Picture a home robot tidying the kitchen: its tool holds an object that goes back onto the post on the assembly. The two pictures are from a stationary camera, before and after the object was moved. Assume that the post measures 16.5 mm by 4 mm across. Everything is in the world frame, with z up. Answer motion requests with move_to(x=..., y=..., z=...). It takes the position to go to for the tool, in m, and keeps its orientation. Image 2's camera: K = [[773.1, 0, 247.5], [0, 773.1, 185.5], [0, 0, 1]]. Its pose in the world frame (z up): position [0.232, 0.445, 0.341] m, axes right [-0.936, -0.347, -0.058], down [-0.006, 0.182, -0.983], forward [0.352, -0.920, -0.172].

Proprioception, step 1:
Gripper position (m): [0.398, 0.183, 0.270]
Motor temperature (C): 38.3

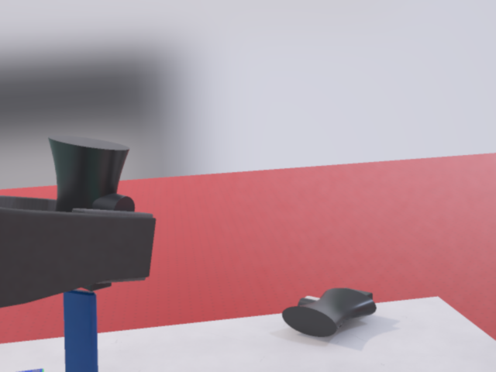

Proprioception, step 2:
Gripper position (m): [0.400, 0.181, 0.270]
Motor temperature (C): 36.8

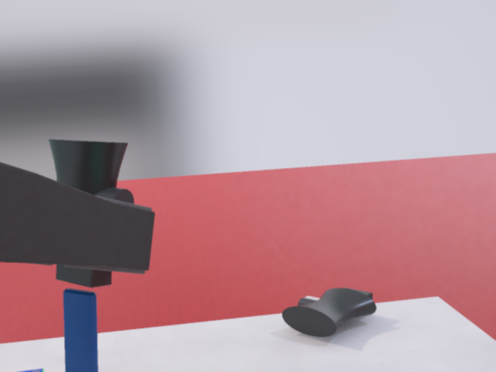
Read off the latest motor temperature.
36.8 C

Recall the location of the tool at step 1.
[0.398, 0.183, 0.270]
